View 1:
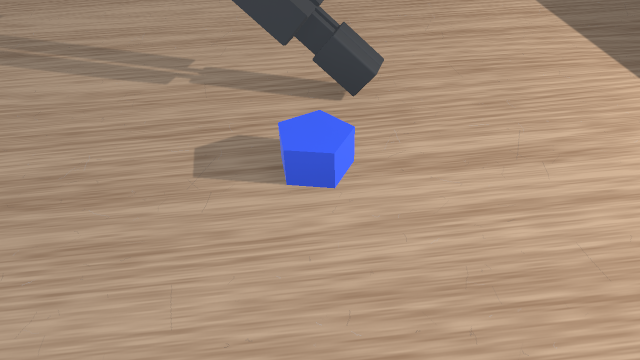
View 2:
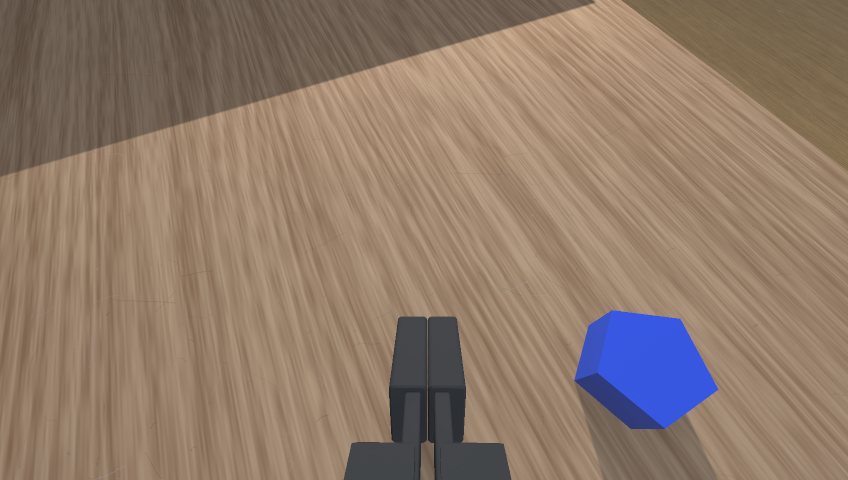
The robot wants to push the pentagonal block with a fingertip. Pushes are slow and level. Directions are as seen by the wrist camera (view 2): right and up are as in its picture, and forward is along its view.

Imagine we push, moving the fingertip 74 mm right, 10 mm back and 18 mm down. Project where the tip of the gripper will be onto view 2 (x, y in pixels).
(643, 400)

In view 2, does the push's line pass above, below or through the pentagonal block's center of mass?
Below it

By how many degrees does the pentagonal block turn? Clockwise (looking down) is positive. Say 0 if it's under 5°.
-46

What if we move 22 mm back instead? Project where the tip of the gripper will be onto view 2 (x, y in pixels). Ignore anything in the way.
(428, 361)

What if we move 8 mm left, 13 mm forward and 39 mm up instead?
(408, 236)

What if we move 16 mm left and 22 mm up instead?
(384, 282)

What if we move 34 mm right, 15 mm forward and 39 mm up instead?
(507, 236)

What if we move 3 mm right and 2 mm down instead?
(435, 346)

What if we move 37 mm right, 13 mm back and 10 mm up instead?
(537, 321)
